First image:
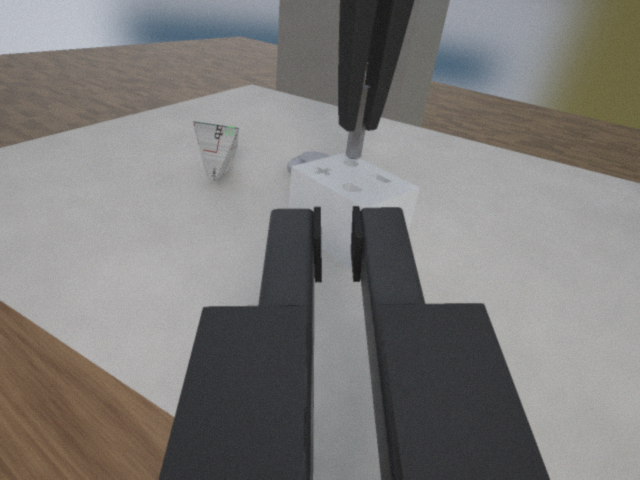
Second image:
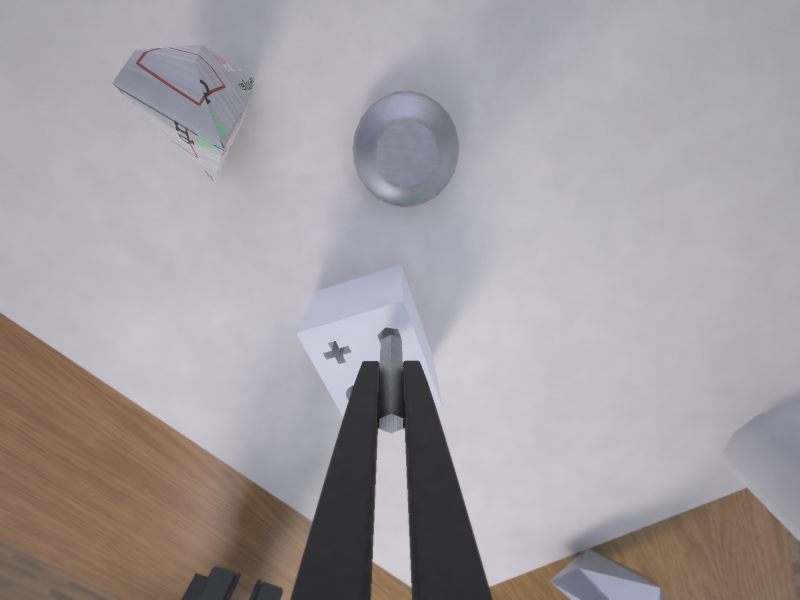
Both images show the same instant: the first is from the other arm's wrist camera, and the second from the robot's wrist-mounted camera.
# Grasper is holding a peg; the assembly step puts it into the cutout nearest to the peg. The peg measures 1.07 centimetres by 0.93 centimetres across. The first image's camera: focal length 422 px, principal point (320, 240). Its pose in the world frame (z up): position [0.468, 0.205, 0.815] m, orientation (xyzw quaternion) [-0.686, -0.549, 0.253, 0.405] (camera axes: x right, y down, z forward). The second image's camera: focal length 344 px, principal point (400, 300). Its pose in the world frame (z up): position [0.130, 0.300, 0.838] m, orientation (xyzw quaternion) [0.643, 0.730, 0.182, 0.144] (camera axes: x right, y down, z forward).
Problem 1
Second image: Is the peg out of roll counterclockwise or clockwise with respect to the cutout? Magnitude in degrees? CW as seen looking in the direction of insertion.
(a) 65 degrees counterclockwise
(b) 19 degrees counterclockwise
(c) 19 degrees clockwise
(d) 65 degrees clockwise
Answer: c
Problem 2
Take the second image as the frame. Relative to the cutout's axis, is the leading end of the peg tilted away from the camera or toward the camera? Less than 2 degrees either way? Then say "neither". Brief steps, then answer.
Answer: If it were straight, the peg would be seen about 34° from end-on
It's seen about 34° from end-on
Its back end leans 34 - 34 = 0°
=> neither
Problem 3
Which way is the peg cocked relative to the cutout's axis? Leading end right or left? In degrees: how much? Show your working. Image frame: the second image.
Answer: Leading end at (391, 343)
30 mm back along its center line: (391, 389)
If it were straight, that would be at (391, 389)
The difference has a component of 0.0 px left
At about 2.7 px/mm, that's 0.0 / 2.7 = 0.0 mm
Its back end leans asin(0.0 / 30) = 0° that way
=> 0 degrees
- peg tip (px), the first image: (353, 156)
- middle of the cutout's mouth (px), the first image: (351, 163)
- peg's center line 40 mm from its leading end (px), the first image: (362, 96)
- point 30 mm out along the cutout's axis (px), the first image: (357, 120)
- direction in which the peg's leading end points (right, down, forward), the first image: [-0.10, 0.83, 0.54]
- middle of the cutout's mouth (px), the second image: (389, 337)
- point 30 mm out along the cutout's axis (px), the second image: (389, 380)
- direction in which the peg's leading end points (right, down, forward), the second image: [-0.02, -0.45, 0.89]
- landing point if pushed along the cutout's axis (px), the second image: (391, 337)
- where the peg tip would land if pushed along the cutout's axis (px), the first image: (352, 163)
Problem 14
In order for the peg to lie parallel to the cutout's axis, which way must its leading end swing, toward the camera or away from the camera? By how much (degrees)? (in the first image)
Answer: 0 degrees
